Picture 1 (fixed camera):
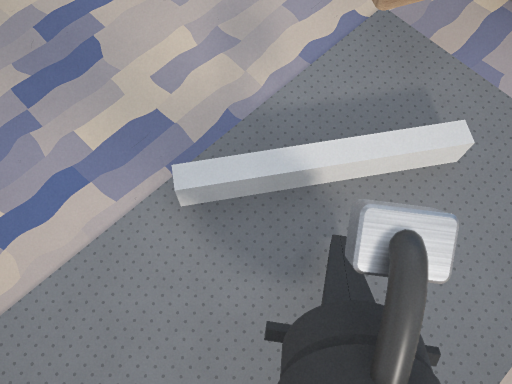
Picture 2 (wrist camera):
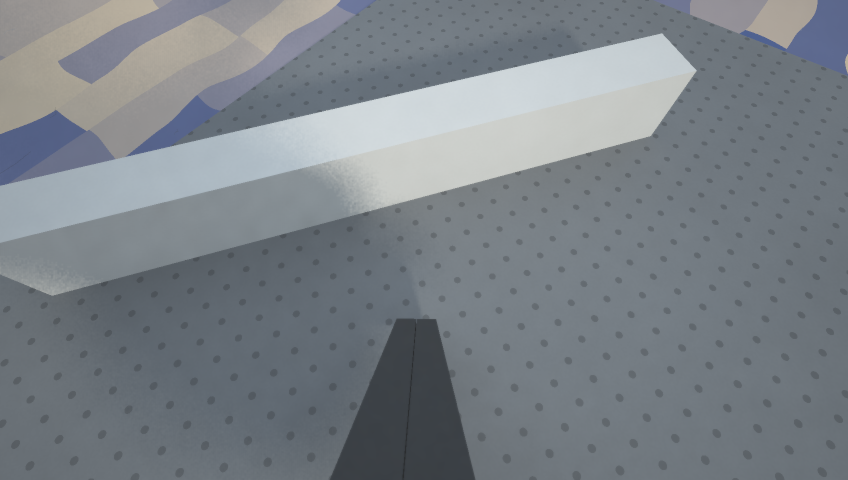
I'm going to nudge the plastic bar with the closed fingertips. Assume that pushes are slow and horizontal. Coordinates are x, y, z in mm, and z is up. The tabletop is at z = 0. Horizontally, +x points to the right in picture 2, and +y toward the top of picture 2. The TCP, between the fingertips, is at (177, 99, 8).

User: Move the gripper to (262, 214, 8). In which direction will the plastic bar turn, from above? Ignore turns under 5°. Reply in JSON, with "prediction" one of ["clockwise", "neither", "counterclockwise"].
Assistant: {"prediction": "counterclockwise"}

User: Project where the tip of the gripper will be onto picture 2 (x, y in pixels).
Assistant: (623, 56)

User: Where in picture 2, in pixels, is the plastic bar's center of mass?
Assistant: (368, 159)

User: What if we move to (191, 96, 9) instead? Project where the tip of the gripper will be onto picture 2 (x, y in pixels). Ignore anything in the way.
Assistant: (467, 340)

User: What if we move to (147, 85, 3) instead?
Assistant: (310, 386)

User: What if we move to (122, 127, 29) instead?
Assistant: (214, 206)
